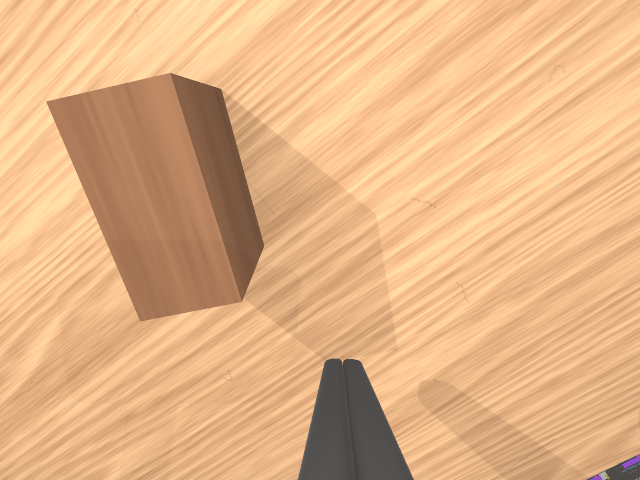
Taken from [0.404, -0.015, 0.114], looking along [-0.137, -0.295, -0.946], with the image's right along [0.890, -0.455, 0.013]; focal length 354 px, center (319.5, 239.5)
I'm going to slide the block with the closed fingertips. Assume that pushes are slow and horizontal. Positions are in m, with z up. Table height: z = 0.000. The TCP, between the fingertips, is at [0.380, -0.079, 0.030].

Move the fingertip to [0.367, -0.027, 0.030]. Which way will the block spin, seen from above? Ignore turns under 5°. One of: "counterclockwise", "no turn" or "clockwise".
no turn
